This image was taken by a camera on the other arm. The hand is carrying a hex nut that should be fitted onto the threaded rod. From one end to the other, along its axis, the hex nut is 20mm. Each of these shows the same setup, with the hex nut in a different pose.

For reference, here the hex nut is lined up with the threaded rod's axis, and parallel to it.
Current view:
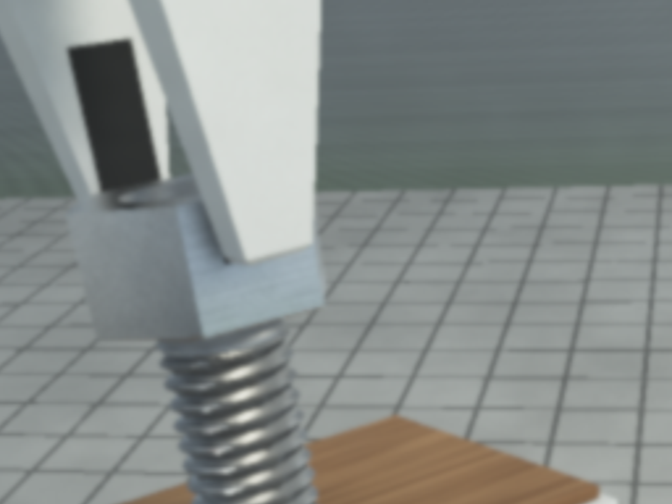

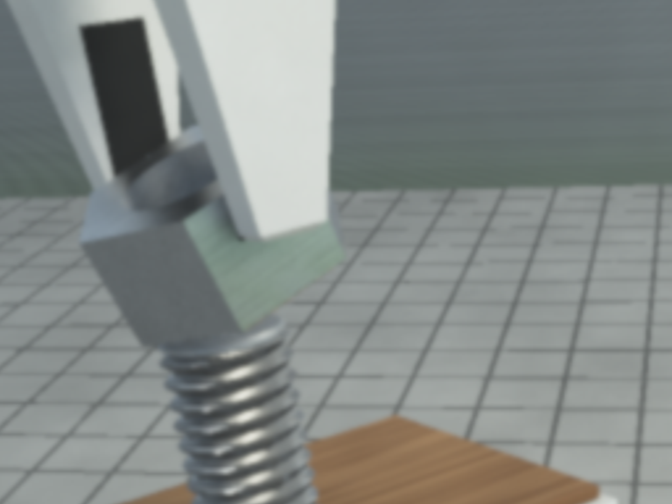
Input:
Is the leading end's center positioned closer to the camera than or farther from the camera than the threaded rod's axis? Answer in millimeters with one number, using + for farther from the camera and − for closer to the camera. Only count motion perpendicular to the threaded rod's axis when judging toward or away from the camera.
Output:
3
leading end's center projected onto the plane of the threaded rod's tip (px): [251, 319]
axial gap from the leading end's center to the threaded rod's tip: 8 mm

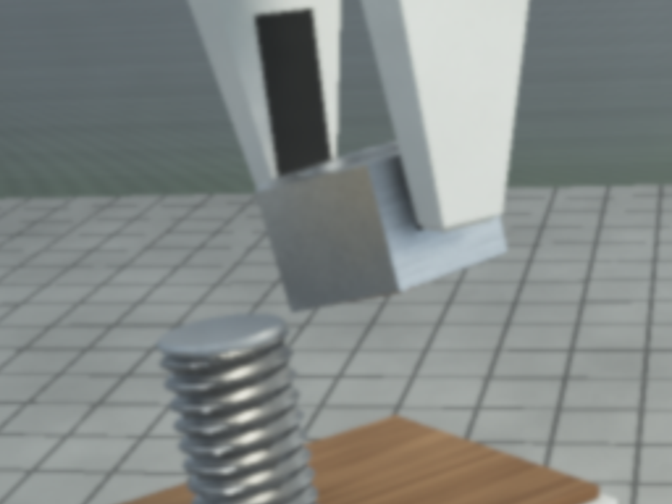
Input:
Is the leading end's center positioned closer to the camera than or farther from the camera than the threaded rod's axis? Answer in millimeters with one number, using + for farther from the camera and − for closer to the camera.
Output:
5
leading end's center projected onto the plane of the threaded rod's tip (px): [399, 295]
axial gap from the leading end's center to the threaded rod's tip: 4 mm

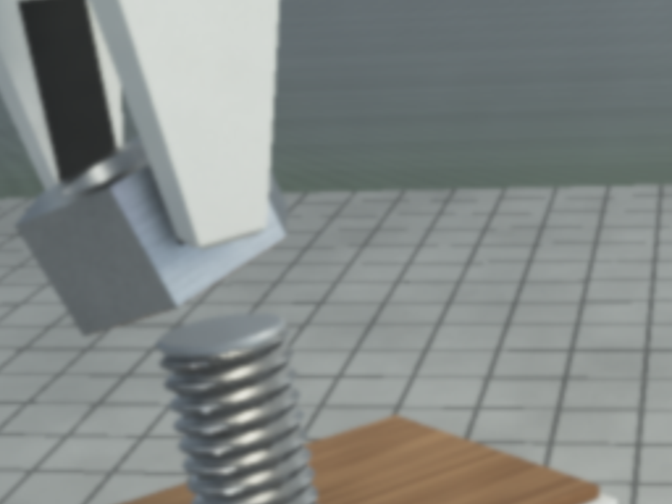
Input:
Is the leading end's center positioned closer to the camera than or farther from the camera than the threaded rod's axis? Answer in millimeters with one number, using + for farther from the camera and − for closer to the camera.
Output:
3
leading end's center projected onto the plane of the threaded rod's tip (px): [201, 329]
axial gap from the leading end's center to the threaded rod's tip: 10 mm

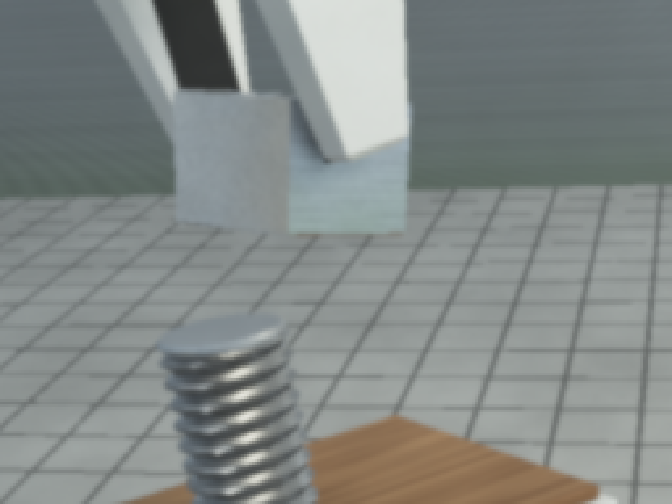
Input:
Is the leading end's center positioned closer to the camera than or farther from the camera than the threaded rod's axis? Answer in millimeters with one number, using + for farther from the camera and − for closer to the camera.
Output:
7
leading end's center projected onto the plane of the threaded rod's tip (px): [308, 305]
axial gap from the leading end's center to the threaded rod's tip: 15 mm

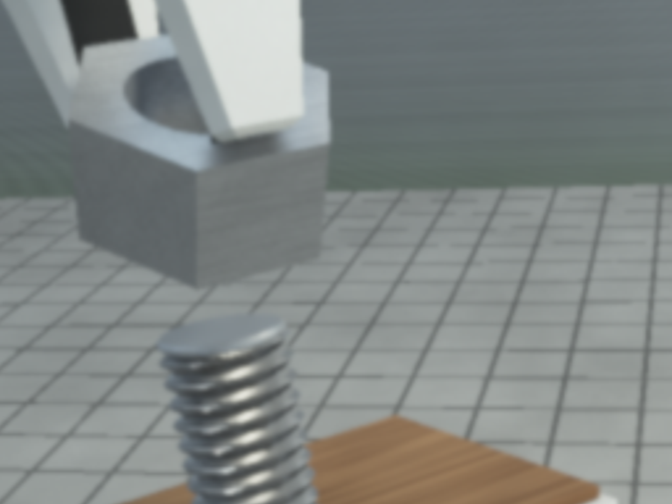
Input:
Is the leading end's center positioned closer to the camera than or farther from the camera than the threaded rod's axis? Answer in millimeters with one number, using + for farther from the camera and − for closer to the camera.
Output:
-3
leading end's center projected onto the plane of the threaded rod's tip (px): [228, 331]
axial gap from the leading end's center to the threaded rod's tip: 20 mm
